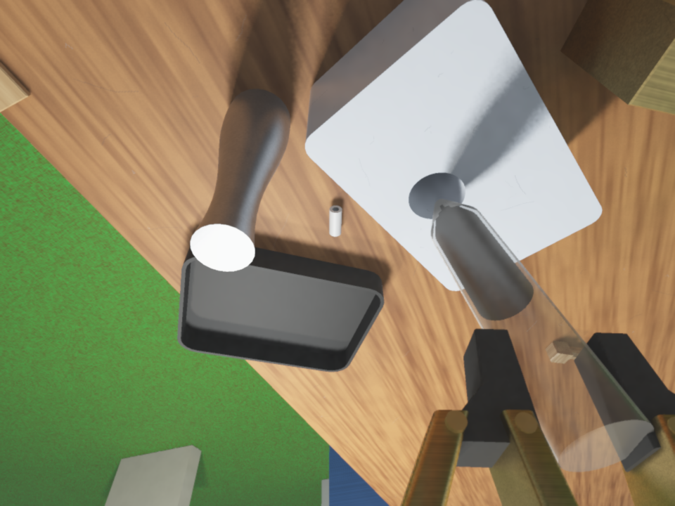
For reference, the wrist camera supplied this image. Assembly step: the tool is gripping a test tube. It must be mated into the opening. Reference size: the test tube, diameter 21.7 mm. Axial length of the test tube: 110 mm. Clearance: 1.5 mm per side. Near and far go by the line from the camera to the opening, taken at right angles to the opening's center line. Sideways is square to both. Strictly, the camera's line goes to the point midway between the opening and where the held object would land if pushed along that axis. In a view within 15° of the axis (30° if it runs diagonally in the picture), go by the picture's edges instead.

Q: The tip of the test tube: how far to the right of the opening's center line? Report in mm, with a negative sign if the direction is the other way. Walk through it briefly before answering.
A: Leading end at [440, 204], opening at [436, 196]
Gap along the axis ≈ 1.9 mm
Pushed straight in, it lands at [439, 201]
Its miss has a component of 1.3 px right
Scale that way ≈ 2.37 px/mm
Offset = 1.3 / 2.37 = 0.5 mm
=> 0.5
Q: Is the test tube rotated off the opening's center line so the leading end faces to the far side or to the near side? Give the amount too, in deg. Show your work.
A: Leading end at [440, 204]
50 mm back along its center line: [489, 277]
If it were straight, that would be at [468, 289]
The difference has a component of 4.4 px to the near side
At about 1.89 px/mm, that's 4.4 / 1.89 = 2.3 mm
Its rear end leans asin(2.3 / 50) = 3° that way, so its leading end points to the far side
=> far side, 3°
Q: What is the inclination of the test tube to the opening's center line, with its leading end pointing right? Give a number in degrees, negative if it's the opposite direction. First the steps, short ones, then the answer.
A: Leading end at [440, 204]
50 mm back along its center line: [489, 277]
If it were straight, that would be at [468, 289]
The difference has a component of 24.2 px right
At about 3.04 px/mm, that's 24.2 / 3.04 = 8.0 mm
Its rear end leans asin(8.0 / 50) = 9° that way, so its leading end points left
=> -9
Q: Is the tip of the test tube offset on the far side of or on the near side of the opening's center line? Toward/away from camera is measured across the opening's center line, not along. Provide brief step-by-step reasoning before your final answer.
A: Leading end at [440, 204], opening at [436, 196]
Gap along the axis ≈ 1.9 mm
Pushed straight in, it lands at [439, 201]
Its miss has a component of 5.5 px to the far side
Scale that way ≈ 1.81 px/mm
Offset = 5.5 / 1.81 = 3.0 mm
=> far side
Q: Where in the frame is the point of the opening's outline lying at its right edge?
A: [464, 187]
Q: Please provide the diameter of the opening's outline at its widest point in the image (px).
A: 58 px
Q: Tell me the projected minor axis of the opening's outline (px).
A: 45 px
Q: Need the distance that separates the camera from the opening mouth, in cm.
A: 18.7 cm
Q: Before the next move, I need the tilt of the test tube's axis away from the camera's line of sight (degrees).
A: 37°
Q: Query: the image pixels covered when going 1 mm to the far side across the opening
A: 1.8
